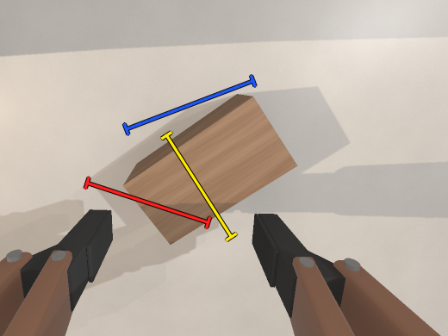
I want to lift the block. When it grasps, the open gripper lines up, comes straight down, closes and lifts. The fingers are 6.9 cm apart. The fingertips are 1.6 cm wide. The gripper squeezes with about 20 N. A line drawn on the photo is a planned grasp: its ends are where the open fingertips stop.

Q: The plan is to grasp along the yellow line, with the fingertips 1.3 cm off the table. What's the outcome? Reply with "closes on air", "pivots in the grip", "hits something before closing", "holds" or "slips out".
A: holds
